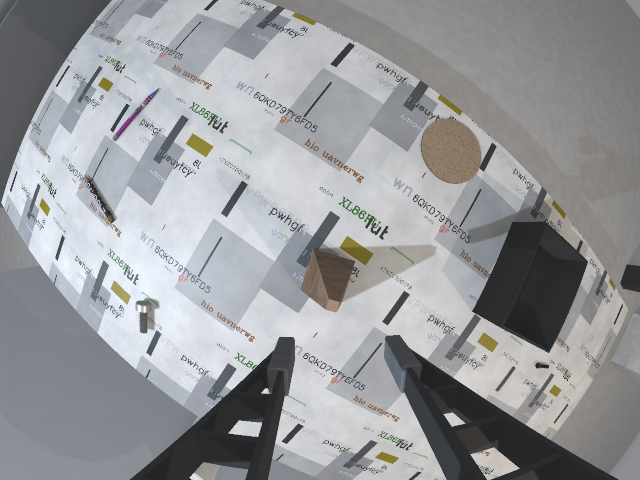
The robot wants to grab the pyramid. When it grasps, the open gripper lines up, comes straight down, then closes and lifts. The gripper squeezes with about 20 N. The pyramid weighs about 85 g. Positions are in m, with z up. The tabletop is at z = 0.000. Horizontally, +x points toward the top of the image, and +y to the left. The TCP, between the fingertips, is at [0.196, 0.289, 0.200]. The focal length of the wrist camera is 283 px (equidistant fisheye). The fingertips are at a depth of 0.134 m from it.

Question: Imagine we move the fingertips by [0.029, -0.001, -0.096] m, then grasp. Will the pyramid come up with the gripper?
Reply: No.
